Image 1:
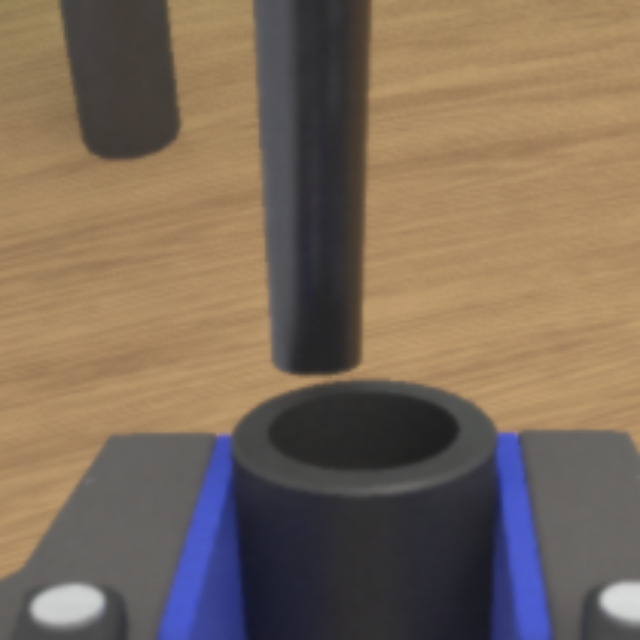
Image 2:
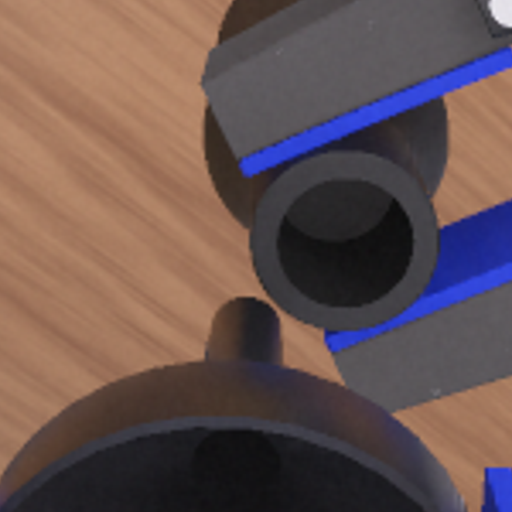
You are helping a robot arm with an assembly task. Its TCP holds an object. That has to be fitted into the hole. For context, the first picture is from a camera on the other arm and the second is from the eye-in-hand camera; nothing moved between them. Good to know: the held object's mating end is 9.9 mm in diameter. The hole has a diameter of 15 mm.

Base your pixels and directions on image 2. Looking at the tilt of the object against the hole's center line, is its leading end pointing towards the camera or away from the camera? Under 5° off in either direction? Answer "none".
none
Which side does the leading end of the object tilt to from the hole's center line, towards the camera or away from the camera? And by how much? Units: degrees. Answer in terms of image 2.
0°
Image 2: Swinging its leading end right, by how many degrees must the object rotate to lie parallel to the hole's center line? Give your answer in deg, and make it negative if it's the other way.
-1
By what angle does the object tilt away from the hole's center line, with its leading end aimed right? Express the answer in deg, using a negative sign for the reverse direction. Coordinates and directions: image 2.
+1
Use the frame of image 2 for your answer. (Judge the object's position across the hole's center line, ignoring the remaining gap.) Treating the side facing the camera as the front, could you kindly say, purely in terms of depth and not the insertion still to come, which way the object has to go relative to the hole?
Toward the front
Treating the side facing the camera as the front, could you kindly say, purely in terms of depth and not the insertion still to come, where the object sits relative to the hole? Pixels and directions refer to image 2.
Behind it
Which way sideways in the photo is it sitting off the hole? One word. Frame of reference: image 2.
left
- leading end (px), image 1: [316, 360]
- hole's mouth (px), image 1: [363, 428]
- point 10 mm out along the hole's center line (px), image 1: [361, 307]
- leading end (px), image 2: [246, 329]
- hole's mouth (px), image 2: [345, 244]
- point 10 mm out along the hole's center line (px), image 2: [350, 272]
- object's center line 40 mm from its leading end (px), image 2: [234, 484]
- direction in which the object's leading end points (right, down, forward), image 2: [0.00, -0.53, 0.85]
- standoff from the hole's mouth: 0.2 mm
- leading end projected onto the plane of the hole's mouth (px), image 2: [246, 329]
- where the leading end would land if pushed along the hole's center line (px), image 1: [317, 362]
